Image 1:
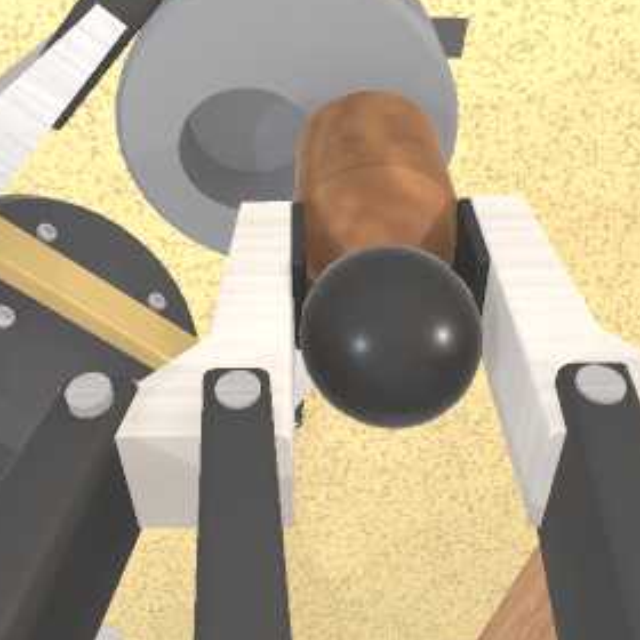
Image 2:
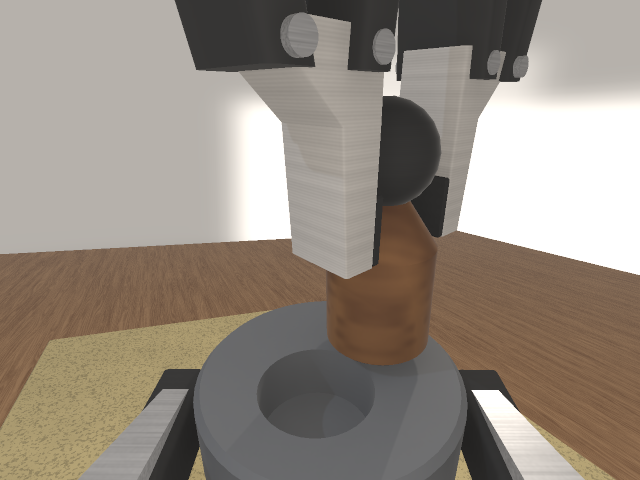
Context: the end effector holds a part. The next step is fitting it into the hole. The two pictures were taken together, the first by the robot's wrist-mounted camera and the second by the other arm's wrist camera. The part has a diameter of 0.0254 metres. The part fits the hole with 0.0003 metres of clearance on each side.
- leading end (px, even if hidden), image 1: [367, 155]
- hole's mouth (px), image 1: [248, 152]
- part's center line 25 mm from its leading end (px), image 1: [377, 239]
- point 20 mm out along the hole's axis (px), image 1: [240, 214]
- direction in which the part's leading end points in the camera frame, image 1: [0.05, -0.56, 0.83]
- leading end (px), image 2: [376, 332]
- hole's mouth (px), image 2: [315, 387]
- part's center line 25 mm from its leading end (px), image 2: [380, 242]
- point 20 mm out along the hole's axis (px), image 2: [315, 309]
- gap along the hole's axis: 3.5 mm
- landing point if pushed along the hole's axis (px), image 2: [375, 344]
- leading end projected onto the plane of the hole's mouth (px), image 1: [366, 145]
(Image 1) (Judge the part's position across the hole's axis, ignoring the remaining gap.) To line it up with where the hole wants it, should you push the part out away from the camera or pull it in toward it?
Push out
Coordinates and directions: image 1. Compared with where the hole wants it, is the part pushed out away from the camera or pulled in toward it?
Pulled in
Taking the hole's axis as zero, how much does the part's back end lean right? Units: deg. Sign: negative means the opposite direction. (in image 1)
-1
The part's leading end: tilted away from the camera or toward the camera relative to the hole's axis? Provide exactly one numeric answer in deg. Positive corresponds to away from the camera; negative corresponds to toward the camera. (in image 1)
1
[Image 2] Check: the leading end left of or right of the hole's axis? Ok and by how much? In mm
13.9 mm right
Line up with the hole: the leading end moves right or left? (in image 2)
left
